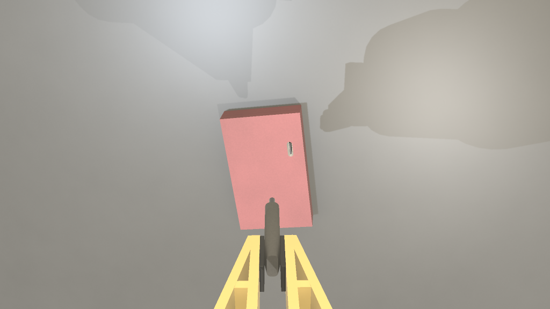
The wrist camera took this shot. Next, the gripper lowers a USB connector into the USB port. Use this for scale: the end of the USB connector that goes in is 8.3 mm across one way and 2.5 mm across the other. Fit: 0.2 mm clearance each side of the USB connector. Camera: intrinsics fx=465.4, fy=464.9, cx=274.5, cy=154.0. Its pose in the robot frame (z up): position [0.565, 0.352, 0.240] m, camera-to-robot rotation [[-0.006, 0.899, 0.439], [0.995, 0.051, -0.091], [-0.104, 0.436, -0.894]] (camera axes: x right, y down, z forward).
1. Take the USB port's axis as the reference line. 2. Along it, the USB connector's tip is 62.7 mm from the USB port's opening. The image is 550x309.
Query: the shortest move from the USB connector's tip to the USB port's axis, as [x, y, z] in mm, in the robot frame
[3.2, 2.9, 0.0]
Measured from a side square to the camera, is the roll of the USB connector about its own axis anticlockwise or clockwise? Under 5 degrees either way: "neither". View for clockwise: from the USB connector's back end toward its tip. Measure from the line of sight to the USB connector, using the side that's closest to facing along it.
neither
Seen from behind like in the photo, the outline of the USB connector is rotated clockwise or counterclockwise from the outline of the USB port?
clockwise
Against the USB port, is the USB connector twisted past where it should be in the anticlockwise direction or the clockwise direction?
clockwise
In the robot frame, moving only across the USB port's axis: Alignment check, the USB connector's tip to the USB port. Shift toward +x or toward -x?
+x
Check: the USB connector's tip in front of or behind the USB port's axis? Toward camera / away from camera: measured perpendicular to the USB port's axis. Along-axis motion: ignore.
In front
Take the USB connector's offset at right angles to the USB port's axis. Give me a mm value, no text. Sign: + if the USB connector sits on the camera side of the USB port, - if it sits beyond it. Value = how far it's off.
2.7
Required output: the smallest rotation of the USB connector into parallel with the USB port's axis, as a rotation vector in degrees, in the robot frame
[6, 1, 0]
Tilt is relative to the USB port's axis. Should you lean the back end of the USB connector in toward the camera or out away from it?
away
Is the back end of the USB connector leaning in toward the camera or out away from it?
toward
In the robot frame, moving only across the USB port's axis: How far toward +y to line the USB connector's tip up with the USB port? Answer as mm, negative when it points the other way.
2.9
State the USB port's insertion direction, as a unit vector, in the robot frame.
[0.00, 0.00, -1.00]
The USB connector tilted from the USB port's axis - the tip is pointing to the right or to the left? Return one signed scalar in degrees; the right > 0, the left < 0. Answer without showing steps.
-6
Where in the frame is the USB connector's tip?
(272, 205)
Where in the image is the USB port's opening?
(290, 149)
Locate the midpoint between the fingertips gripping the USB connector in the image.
(272, 247)
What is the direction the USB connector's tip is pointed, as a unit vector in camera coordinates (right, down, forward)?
[-0.01, -0.42, 0.91]
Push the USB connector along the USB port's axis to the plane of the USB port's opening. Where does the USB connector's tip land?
(284, 143)
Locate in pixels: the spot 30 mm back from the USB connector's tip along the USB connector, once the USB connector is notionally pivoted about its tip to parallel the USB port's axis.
(263, 250)
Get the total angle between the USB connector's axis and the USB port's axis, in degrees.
6 degrees
